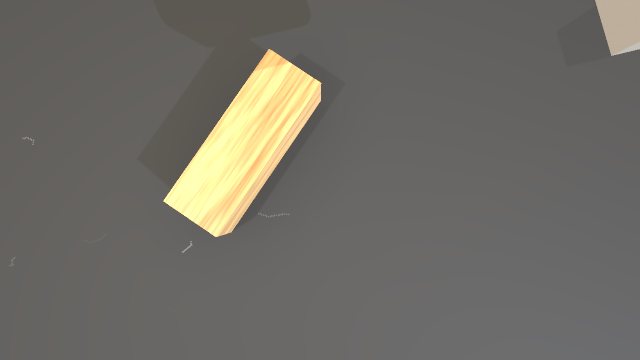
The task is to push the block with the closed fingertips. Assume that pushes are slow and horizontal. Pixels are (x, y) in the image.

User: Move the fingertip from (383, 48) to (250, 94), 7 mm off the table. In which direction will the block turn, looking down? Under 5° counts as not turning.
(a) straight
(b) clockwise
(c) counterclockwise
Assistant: c
